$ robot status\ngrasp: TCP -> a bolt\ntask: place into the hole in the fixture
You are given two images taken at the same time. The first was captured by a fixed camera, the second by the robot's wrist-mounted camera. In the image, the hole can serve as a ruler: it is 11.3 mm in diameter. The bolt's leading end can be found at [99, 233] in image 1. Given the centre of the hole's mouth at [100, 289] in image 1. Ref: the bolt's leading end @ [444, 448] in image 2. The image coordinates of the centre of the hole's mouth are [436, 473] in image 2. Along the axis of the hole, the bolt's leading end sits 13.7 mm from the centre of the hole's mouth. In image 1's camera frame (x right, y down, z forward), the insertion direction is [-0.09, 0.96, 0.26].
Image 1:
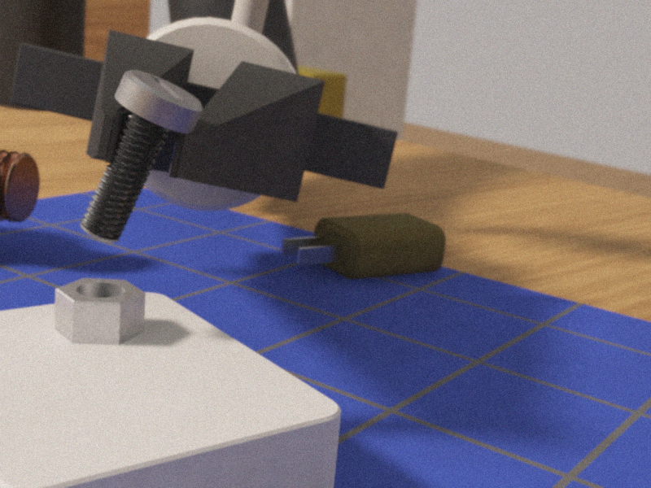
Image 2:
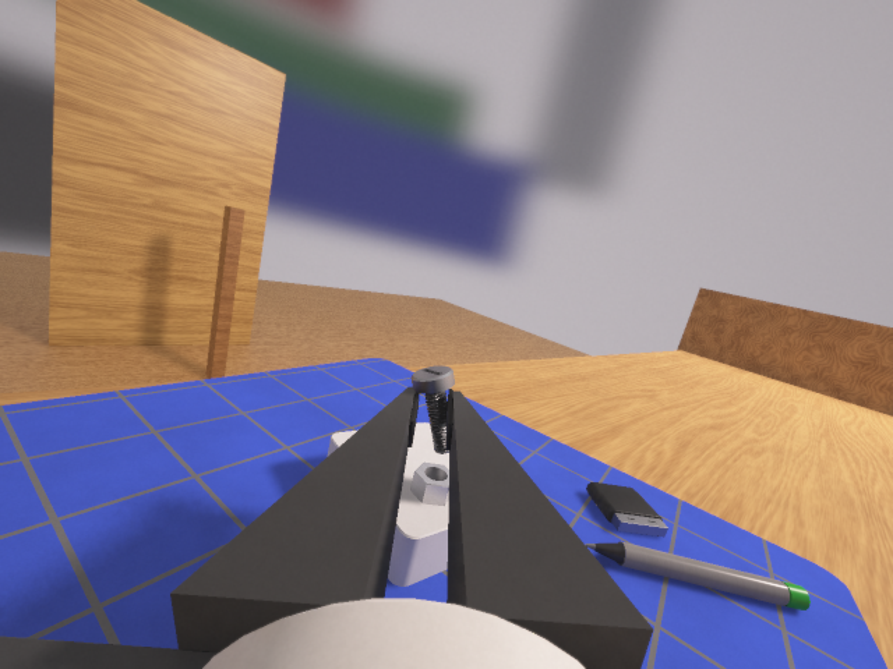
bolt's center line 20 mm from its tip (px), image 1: [133, 157]
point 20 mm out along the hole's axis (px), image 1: [103, 207]
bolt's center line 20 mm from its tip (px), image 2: [437, 409]
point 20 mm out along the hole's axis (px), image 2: [445, 435]
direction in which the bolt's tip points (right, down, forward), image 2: [0.15, 0.97, 0.21]
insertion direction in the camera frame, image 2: [-0.23, 0.95, 0.21]
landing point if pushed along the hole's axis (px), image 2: [437, 474]
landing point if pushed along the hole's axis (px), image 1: [97, 288]
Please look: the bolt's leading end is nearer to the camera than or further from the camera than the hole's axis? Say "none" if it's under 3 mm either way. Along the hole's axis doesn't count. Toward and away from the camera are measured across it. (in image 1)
none
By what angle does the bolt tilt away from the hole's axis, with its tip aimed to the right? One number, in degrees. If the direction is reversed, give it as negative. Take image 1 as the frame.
-21
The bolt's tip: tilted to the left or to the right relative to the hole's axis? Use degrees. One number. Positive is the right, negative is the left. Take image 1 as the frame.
-21
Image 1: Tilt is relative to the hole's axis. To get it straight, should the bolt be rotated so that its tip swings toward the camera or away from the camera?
Toward the camera
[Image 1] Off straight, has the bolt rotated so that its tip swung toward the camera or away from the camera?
Away from the camera
